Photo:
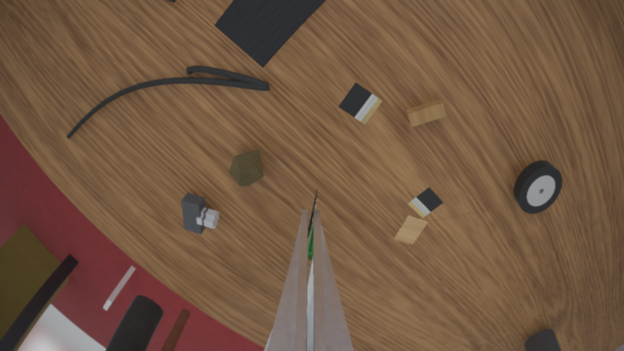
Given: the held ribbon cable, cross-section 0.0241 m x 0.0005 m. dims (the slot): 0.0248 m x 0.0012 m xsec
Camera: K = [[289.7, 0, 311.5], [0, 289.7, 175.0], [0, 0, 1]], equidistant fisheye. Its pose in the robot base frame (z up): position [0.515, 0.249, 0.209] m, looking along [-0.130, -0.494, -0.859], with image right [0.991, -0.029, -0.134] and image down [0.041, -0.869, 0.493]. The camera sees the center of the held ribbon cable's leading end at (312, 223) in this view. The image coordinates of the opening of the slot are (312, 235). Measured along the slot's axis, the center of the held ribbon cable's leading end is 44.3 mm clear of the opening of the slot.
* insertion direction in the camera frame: [-0.01, 0.43, 0.91]
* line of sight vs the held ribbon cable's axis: 16°
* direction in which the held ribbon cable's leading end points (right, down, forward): [-0.01, 0.43, 0.91]
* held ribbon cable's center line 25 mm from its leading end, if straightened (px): (312, 210)
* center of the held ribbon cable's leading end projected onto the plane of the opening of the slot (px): (311, 239)
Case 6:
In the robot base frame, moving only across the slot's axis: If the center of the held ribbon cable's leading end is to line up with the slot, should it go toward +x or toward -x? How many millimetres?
+x, 0.4 mm
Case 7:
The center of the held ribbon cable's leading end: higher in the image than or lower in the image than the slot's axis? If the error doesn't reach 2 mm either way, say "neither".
lower
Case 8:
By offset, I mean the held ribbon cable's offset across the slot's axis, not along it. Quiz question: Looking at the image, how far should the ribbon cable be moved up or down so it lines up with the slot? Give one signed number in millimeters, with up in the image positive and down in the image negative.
+3.0 mm
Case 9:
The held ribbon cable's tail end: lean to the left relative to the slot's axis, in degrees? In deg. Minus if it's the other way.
0
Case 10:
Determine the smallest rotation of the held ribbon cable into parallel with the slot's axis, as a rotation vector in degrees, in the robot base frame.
[0, 0, 0]
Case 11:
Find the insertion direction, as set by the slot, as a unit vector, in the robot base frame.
[-0.11, -0.82, -0.57]
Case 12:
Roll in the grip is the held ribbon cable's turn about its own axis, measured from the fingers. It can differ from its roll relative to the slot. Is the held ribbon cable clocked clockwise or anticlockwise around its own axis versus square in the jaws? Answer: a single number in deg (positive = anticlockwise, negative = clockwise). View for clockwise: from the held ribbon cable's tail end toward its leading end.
-11
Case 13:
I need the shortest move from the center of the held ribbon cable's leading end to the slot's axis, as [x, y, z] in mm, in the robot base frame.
[0.4, 1.7, -2.5]
